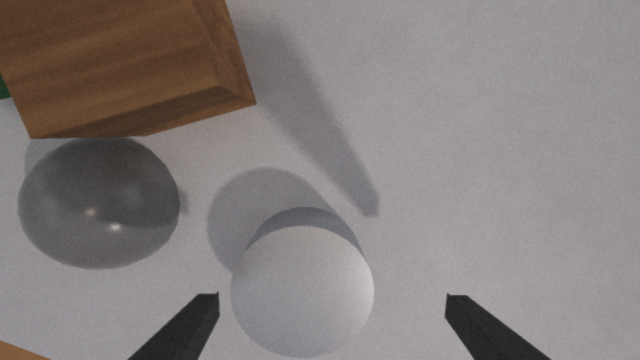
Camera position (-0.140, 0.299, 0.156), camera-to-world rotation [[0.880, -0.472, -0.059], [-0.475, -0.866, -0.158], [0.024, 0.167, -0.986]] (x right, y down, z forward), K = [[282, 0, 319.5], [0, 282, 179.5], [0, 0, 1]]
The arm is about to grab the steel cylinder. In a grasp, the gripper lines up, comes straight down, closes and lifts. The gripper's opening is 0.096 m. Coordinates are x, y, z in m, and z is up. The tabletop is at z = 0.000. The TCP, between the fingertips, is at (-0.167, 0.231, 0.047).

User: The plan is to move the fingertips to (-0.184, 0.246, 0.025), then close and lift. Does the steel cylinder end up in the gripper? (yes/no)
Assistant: yes

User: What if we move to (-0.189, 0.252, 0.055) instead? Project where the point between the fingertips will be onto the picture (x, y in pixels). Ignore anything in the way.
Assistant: (260, 299)

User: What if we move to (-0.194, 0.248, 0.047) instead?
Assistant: (257, 302)

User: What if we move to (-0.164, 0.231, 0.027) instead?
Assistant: (336, 277)

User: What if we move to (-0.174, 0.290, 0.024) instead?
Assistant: (259, 182)
